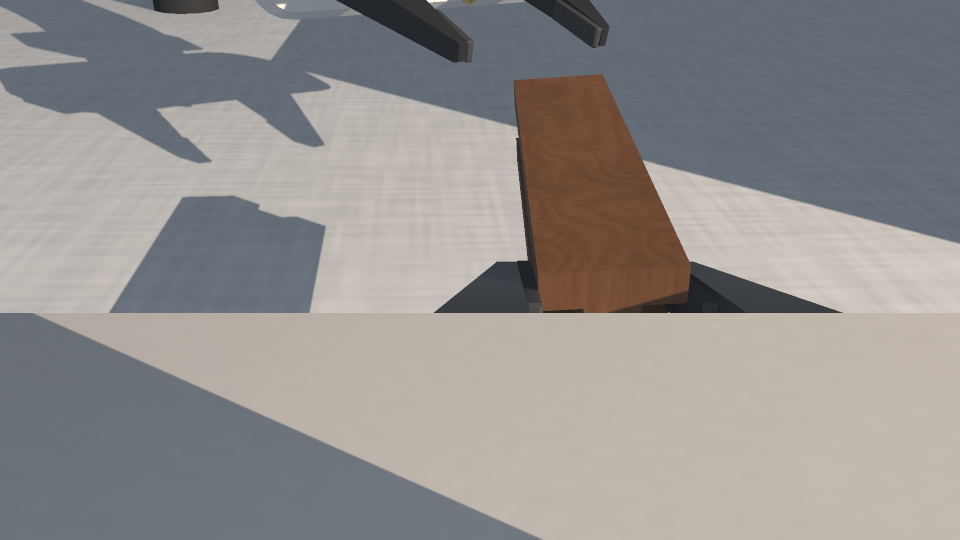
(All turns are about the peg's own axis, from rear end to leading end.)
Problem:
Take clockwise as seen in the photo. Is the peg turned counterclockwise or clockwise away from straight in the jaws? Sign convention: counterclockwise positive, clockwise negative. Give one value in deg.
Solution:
4

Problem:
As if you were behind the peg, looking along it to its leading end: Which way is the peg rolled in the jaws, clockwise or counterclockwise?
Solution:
counterclockwise

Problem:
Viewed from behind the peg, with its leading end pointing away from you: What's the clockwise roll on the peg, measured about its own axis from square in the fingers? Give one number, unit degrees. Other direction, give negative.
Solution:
-4
